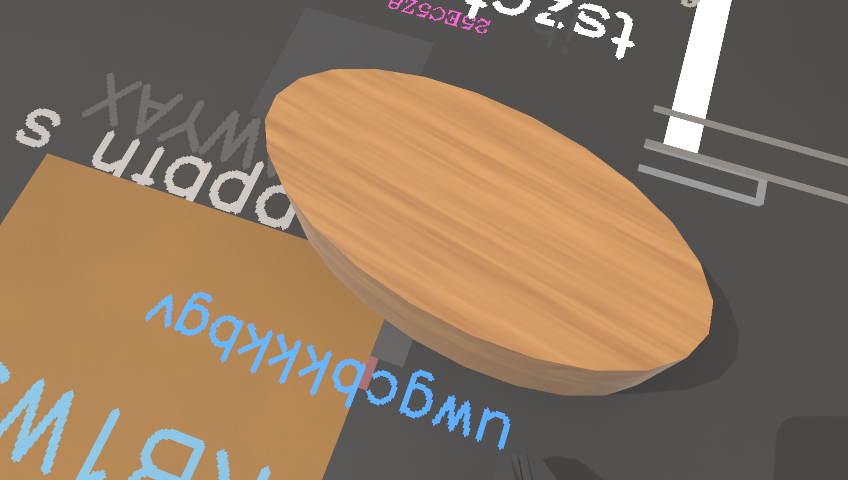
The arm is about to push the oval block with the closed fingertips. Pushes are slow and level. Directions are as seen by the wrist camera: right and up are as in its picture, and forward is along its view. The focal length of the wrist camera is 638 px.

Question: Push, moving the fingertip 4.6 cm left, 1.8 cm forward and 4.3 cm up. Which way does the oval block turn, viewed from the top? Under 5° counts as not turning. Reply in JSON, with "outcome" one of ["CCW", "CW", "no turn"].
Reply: {"outcome": "no turn"}

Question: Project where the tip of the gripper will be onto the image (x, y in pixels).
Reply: (299, 255)
